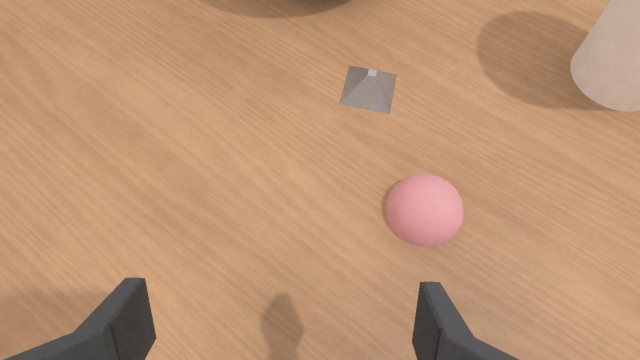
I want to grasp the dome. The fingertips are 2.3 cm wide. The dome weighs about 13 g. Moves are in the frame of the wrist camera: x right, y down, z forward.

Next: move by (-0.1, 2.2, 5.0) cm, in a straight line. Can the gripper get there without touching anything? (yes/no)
yes

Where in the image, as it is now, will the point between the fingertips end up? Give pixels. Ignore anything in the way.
(293, 319)

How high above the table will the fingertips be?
2.8 cm
